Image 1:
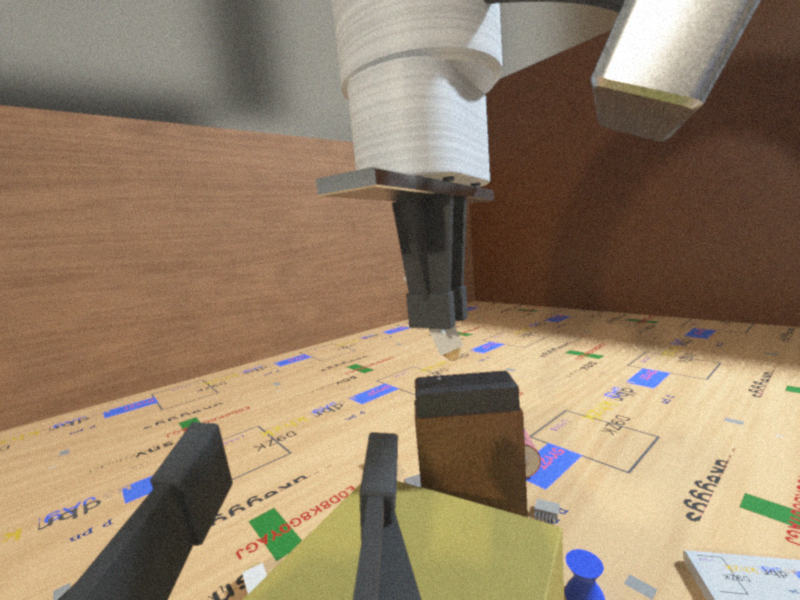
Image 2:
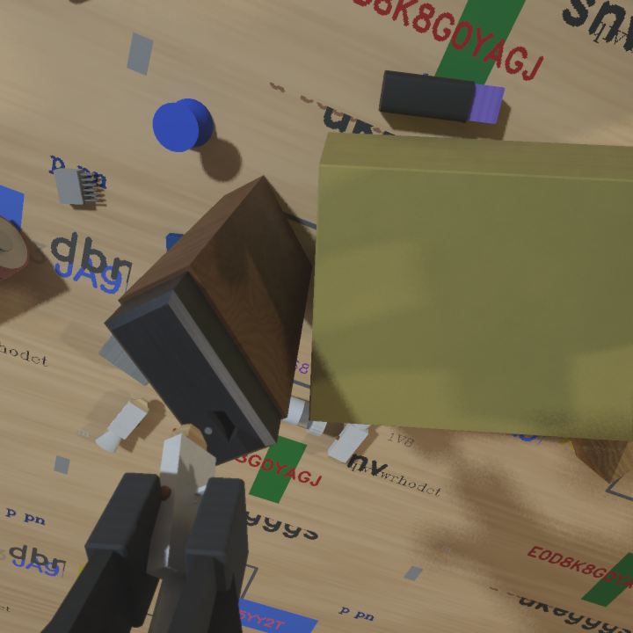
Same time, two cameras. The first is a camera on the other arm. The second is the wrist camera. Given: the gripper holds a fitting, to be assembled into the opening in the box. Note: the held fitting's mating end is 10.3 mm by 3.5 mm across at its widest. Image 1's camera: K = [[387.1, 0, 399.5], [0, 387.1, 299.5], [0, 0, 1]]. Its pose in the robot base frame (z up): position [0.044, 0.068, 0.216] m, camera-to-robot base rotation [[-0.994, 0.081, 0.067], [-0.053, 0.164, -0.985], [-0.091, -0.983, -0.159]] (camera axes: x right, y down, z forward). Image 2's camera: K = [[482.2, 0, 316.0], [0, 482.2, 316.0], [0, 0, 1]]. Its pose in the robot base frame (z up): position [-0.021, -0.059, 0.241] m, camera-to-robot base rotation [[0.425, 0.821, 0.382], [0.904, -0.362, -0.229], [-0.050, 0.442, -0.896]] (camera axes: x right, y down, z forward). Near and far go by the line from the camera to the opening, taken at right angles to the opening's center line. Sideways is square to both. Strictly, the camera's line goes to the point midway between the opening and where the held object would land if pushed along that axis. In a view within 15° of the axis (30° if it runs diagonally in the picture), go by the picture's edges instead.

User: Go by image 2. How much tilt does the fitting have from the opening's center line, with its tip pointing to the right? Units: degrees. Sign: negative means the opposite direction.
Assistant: -14.7

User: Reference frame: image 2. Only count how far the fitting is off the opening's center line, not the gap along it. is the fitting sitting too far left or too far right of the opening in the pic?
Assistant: too far left

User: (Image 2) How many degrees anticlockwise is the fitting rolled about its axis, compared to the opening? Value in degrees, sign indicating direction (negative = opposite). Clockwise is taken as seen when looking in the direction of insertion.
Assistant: +1.4

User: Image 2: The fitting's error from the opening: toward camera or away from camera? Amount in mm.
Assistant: Toward camera, 5.6 mm.

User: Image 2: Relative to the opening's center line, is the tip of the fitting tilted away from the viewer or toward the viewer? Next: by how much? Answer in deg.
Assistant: toward, 12.3 deg
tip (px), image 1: [455, 359]
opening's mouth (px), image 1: [439, 382]
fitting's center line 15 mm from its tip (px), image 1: [443, 332]
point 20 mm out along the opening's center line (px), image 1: [436, 344]
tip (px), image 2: [192, 428]
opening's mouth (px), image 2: [224, 424]
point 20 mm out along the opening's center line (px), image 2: [204, 481]
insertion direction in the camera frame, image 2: [0.05, -0.44, 0.90]
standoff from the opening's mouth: 0.0115 m
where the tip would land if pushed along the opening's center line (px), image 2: [205, 399]
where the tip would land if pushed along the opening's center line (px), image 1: [457, 380]
